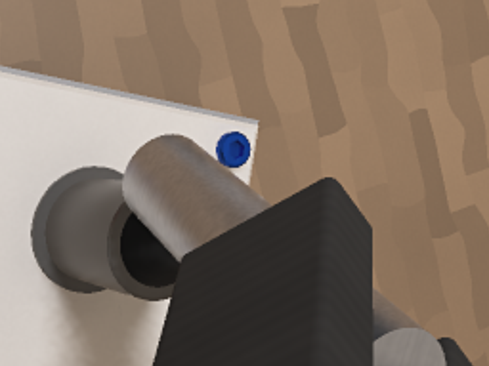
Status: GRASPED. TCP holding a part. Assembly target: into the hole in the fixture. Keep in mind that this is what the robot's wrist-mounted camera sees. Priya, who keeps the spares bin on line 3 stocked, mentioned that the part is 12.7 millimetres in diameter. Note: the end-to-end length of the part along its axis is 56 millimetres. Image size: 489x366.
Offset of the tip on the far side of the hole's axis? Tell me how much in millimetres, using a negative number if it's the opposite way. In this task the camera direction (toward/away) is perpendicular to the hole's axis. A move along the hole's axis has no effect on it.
-6
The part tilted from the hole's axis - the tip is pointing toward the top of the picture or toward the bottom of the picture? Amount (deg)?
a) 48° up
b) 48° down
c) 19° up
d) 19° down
c
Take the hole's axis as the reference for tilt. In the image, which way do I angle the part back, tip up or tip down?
Tip down
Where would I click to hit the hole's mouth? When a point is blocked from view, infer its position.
[160, 241]
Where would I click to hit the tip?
[165, 177]
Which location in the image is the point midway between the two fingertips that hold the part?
[335, 322]
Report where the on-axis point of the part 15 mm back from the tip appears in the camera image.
[210, 220]
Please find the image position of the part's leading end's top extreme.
[178, 134]
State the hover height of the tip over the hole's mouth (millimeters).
11 mm
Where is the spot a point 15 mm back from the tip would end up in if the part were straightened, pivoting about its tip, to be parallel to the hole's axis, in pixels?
[213, 180]
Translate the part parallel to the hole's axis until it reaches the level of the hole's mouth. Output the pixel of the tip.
[135, 175]
